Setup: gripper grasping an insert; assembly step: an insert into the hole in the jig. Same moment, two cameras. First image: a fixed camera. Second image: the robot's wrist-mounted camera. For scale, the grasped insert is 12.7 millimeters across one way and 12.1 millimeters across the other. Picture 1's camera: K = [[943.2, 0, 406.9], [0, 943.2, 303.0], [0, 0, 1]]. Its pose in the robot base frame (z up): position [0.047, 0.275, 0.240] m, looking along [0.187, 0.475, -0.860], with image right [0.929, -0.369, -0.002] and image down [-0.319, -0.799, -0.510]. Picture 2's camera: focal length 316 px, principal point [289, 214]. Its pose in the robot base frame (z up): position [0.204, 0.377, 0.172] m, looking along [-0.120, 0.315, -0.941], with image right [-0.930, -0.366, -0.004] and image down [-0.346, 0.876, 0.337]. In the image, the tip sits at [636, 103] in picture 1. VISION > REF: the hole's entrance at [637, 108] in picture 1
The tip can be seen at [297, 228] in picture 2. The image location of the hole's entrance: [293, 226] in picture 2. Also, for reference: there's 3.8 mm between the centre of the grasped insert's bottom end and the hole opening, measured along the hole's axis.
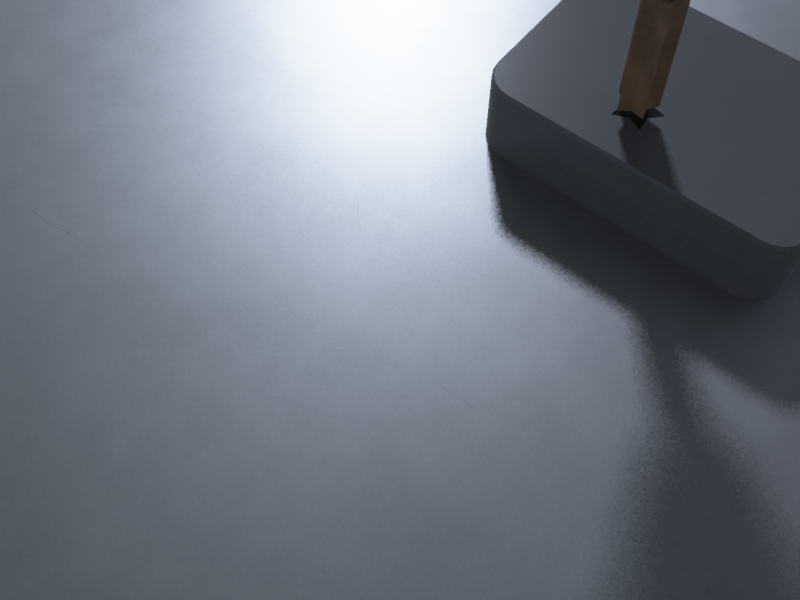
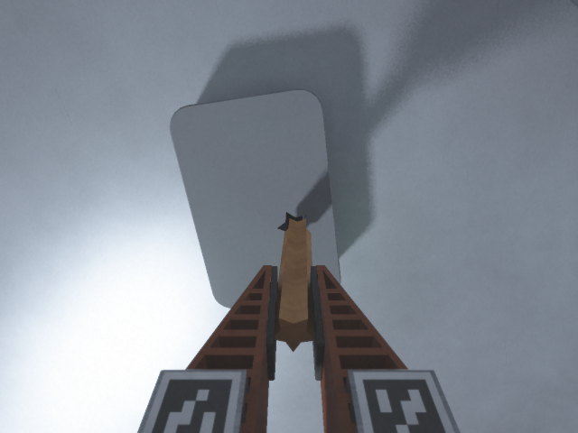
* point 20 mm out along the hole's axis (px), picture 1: [652, 59]
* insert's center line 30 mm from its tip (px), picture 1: [658, 20]
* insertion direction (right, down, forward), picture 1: [0.00, 0.51, 0.86]
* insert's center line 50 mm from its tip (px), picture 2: [295, 291]
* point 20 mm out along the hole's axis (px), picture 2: [294, 243]
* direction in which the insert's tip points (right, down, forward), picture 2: [0.04, -0.38, 0.92]
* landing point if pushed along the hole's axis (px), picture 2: [297, 225]
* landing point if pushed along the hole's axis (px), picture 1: [633, 112]

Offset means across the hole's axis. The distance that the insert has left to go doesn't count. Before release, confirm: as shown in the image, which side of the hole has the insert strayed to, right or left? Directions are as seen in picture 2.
Right

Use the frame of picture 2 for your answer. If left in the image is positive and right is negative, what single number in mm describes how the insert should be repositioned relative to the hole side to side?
+1.9 mm

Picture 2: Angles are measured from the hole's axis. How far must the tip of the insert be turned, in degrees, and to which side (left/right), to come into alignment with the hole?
2 degrees, left

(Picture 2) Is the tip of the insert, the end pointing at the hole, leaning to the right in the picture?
Yes

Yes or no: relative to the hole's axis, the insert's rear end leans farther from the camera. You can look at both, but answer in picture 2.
yes

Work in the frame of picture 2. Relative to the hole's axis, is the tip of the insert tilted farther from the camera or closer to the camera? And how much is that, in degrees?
closer, 2 deg

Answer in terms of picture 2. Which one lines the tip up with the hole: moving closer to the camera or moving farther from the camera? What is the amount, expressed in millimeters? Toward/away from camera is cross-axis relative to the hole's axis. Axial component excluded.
farther, 0.1 mm

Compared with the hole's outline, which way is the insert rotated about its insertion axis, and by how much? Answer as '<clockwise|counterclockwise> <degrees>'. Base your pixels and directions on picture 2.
counterclockwise 10

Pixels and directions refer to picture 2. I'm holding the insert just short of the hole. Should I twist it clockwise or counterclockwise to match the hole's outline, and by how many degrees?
Clockwise, 10 degrees.

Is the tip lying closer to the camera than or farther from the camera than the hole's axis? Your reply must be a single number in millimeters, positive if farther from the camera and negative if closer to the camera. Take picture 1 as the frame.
-1.7

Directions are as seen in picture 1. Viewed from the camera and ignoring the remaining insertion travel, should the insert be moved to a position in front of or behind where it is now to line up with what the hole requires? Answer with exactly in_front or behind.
behind

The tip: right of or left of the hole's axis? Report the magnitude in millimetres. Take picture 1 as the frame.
left, 0.7 mm
